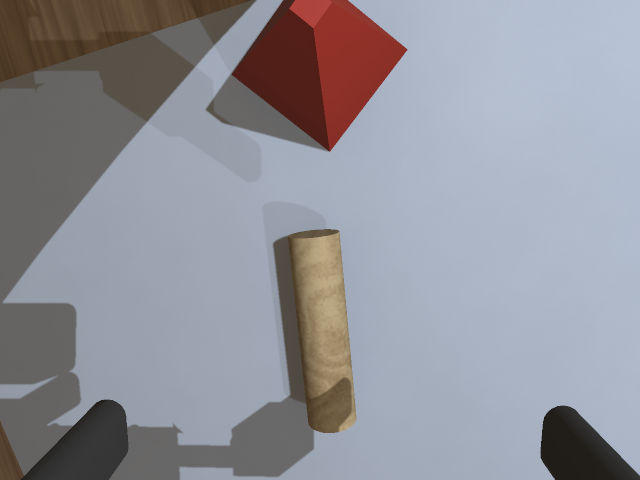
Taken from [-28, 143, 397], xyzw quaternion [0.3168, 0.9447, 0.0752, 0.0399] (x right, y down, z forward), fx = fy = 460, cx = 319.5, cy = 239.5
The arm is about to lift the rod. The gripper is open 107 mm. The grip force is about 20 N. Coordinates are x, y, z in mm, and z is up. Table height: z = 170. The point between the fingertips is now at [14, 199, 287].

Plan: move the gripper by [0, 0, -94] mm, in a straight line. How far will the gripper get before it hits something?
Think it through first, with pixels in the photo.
Path of the gripper's tip: [331, 432] to [332, 314]
Height above the table: 117 mm to 23 mm
Nothing is in the way.
Answer: All the way
